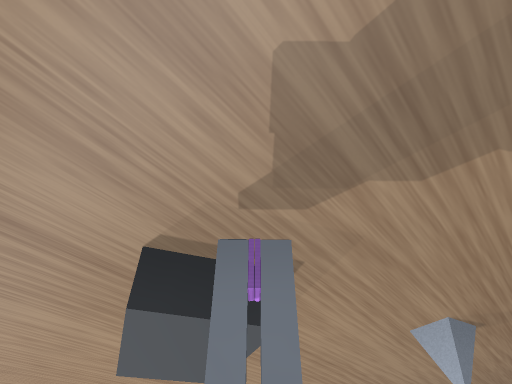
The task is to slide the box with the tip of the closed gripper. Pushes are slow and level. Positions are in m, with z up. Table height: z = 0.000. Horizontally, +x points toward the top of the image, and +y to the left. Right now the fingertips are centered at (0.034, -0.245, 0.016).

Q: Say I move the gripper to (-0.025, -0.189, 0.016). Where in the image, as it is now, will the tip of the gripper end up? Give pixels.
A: (144, 308)

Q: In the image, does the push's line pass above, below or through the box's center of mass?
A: Above it

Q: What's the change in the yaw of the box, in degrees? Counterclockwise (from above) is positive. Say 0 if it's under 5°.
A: 24

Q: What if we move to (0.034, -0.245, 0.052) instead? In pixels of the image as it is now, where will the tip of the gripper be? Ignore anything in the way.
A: (253, 348)
